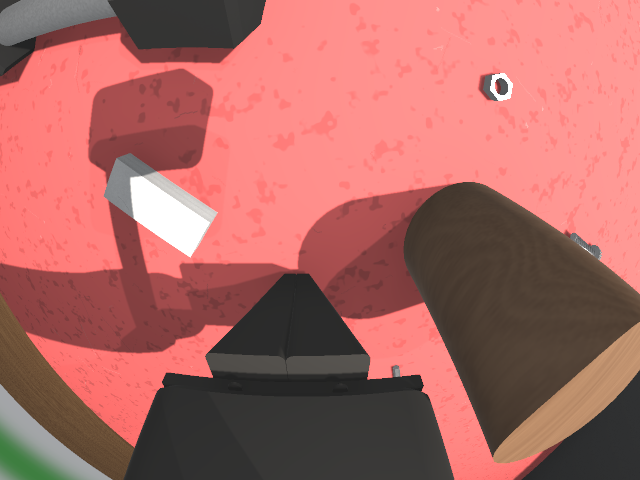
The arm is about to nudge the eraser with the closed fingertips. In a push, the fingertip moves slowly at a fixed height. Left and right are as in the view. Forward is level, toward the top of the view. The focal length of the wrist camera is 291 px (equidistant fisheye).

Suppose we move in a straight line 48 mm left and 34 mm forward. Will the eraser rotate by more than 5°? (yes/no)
no
